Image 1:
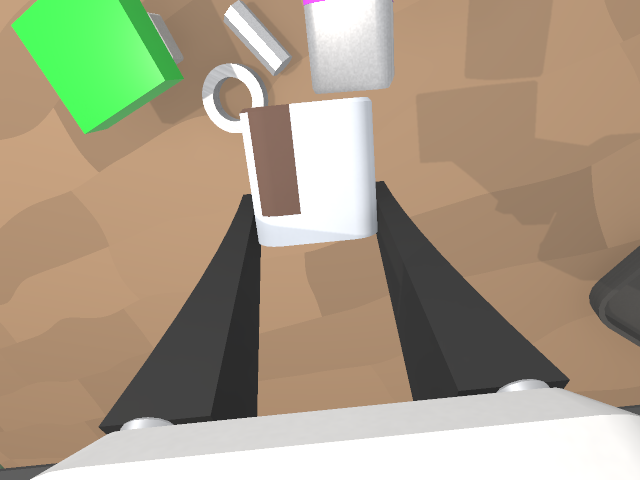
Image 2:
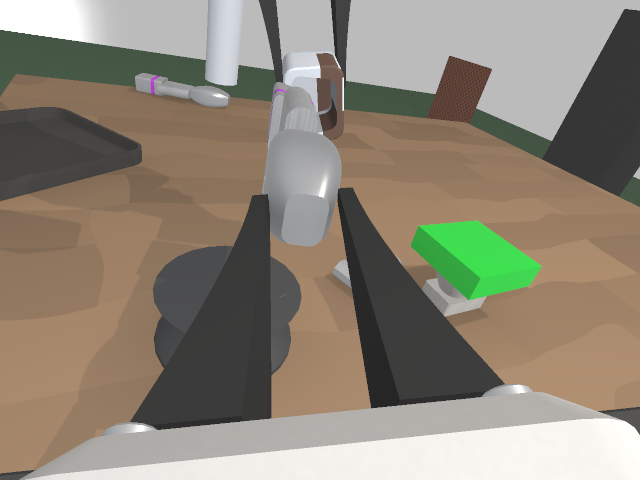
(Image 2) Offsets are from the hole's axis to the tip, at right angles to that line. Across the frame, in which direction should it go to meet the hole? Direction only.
right
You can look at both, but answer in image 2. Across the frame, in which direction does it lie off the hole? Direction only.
left
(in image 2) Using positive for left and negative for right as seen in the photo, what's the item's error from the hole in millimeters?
+12.9 mm
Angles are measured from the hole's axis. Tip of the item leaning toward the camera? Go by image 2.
No
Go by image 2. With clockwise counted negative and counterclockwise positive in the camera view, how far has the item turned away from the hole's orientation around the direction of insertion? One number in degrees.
-15°
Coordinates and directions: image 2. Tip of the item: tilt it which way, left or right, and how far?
2° to the right
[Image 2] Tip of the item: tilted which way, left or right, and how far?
2° to the left
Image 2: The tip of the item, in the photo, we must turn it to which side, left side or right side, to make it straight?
right
